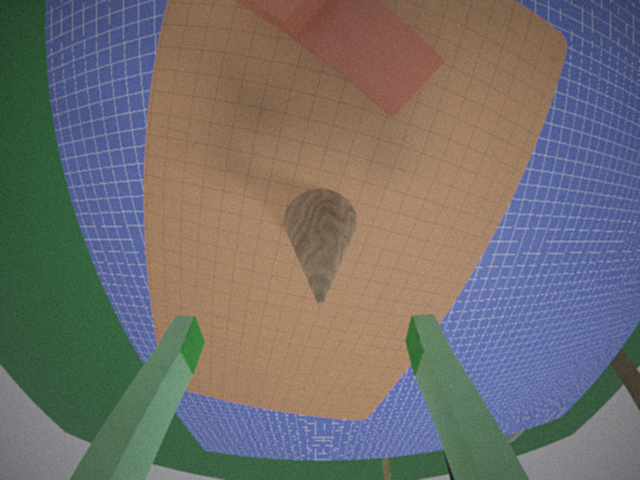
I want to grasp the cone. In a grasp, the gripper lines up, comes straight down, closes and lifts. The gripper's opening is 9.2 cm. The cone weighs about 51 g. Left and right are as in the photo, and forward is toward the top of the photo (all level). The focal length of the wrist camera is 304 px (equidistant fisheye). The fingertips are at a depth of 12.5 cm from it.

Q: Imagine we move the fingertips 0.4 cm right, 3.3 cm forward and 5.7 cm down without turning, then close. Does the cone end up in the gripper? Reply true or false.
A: false
